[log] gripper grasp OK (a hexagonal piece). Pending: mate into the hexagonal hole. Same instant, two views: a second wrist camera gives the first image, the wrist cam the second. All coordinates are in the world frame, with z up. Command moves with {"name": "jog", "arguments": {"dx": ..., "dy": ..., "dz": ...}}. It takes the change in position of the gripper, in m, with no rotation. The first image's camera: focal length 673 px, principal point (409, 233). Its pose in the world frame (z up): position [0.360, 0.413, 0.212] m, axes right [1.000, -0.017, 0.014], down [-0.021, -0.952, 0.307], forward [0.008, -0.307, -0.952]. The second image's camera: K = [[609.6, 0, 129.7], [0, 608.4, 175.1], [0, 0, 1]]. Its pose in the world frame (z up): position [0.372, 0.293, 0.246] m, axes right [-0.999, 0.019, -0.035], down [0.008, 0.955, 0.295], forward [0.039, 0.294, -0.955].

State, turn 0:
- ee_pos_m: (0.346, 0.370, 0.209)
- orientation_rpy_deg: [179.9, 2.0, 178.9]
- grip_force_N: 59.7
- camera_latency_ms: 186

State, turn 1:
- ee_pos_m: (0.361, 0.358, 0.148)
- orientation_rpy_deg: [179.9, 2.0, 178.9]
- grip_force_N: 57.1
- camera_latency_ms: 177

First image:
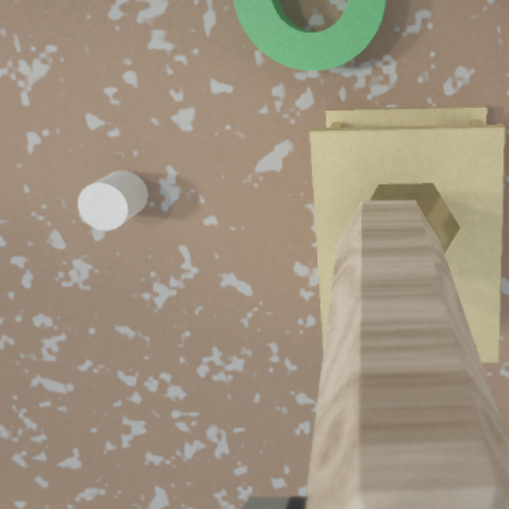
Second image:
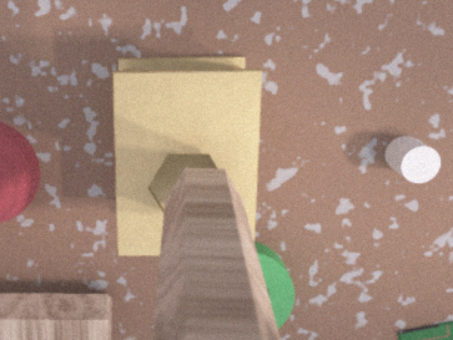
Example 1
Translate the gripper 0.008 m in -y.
{"name": "jog", "arguments": {"dx": 0.000, "dy": -0.008, "dz": 0.000}}
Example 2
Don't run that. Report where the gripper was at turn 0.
(0.346, 0.370, 0.209)
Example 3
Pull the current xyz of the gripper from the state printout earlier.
(0.361, 0.358, 0.148)
